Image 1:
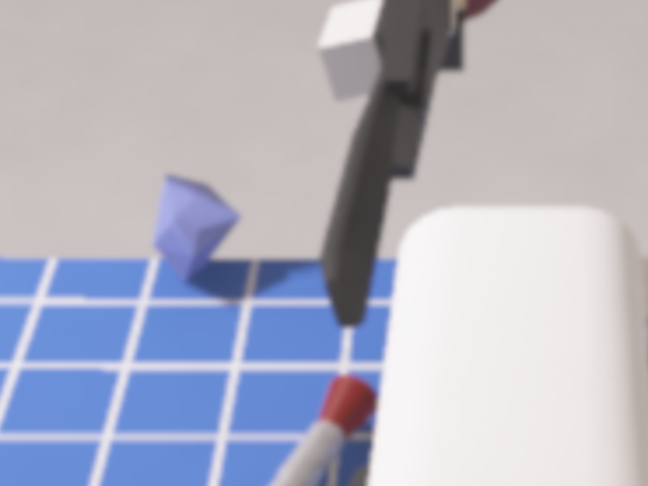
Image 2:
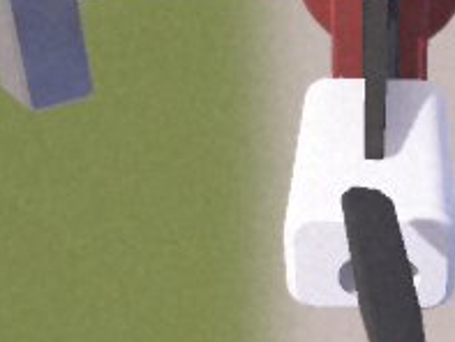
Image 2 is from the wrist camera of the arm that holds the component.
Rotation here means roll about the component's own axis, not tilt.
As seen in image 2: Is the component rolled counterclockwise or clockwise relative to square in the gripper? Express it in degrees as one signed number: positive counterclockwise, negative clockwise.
-15
